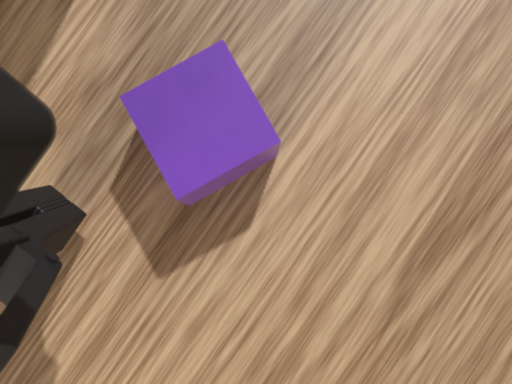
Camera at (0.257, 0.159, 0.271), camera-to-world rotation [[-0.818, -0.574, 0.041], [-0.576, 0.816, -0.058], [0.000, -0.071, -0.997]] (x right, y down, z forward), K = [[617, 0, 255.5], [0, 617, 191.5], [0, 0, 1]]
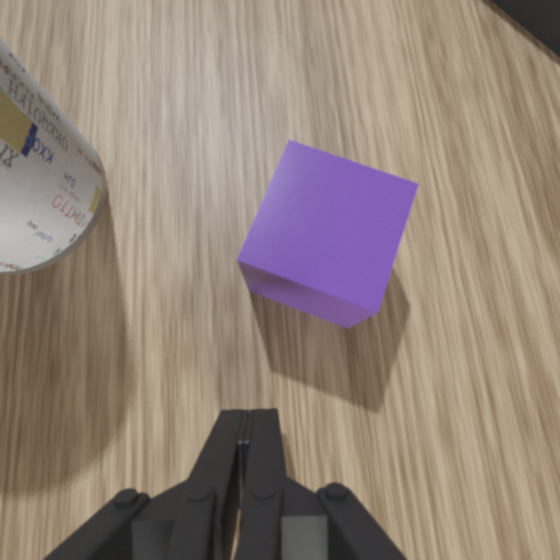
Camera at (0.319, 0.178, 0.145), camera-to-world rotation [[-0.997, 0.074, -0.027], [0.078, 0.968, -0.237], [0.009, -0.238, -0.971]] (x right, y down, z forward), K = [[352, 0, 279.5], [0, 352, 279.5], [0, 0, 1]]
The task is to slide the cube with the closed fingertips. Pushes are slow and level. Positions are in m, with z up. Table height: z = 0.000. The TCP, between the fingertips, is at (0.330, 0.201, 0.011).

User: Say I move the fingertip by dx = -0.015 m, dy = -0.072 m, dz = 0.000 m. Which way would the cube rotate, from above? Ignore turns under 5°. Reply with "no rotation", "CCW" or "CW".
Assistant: CW
